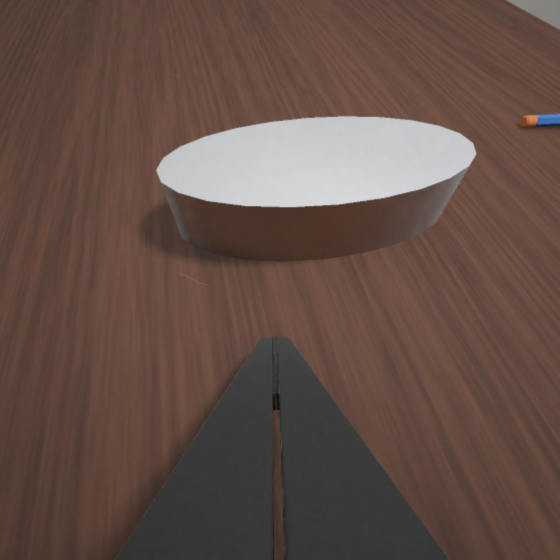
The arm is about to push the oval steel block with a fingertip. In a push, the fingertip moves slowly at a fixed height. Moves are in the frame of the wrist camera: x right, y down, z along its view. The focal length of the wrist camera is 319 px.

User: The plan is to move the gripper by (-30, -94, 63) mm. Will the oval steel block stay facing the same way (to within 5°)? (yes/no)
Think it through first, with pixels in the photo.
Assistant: The push goes from (274, 343) to (226, 165).
In the photo, it goes mostly up.
The center of mass is at (317, 187). Projected to the push's height, it's at (316, 194).
The push's line passes left of the center of mass.
Pushing up, left of the center of mass, turns it clockwise.
Answer: no
